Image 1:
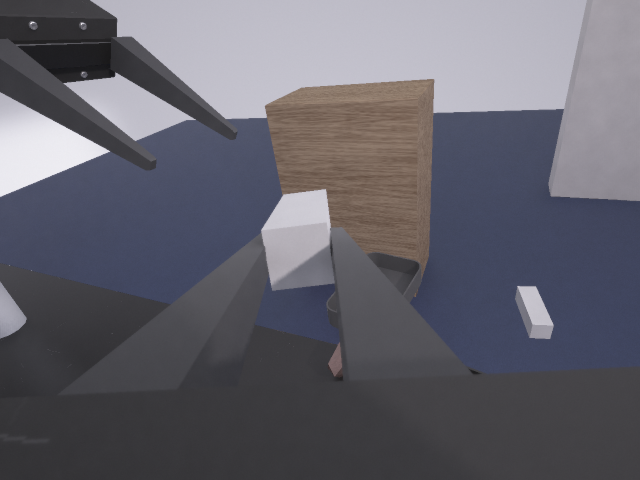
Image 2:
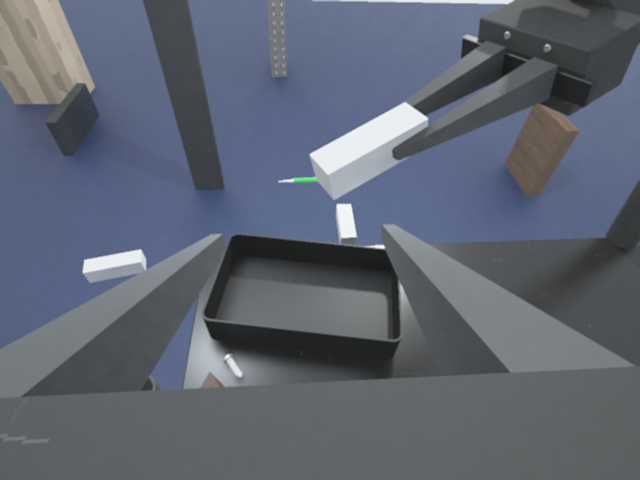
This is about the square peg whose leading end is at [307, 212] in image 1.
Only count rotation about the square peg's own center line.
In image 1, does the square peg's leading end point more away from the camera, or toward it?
Away
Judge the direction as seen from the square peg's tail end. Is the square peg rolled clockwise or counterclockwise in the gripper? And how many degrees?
Counterclockwise, 4 degrees
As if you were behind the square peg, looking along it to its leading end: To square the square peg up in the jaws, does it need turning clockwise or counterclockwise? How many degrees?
Clockwise, 4 degrees
